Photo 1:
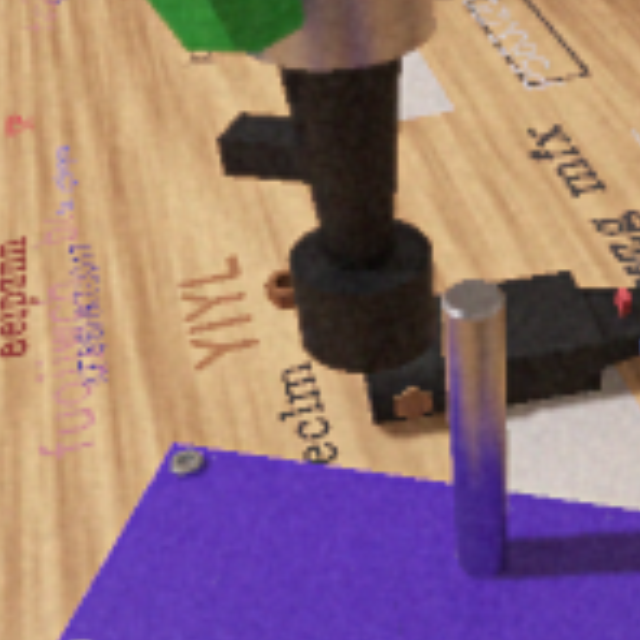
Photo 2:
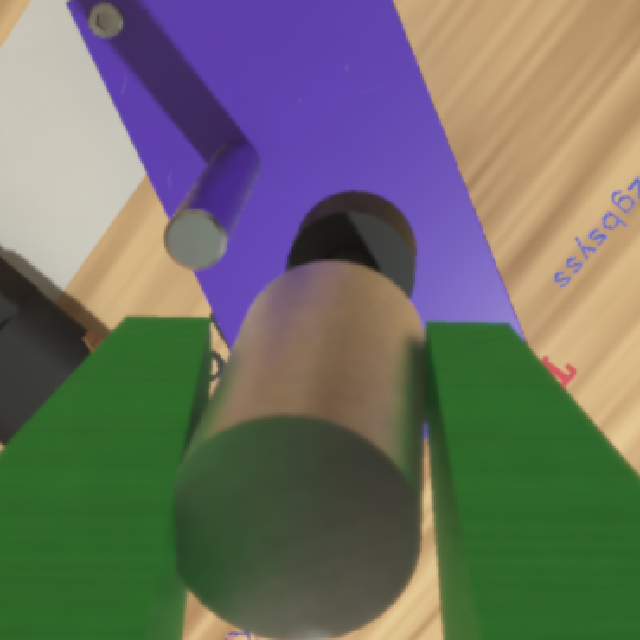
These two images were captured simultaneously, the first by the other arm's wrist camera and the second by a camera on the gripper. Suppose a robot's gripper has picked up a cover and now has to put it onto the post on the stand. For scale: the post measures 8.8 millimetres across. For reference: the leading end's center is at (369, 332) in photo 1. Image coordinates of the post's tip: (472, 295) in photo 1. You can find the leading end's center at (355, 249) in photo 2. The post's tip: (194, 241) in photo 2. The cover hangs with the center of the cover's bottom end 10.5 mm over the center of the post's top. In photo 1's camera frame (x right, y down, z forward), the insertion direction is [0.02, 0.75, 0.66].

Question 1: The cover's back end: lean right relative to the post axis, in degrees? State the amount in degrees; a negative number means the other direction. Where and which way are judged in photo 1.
0
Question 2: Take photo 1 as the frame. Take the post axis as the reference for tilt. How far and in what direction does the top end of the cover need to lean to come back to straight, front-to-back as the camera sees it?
3° toward the camera
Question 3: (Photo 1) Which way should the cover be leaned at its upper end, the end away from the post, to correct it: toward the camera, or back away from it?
Toward the camera
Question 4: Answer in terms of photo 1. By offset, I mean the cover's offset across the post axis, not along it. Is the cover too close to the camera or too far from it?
Too close
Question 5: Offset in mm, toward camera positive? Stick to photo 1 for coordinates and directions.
18.4 mm
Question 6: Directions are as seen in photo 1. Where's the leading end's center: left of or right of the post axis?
left
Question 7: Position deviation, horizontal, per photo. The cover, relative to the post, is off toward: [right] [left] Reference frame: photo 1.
Left
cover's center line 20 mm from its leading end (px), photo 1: (353, 184)
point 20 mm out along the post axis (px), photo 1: (467, 171)
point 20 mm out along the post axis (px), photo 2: (172, 279)
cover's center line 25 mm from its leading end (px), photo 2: (342, 311)
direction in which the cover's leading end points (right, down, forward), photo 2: [0.05, -0.36, 0.93]
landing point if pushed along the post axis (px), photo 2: (356, 231)
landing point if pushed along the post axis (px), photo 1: (377, 396)
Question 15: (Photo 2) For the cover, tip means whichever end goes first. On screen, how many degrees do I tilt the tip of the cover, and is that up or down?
2°, down
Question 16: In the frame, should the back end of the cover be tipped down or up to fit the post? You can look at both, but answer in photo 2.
up
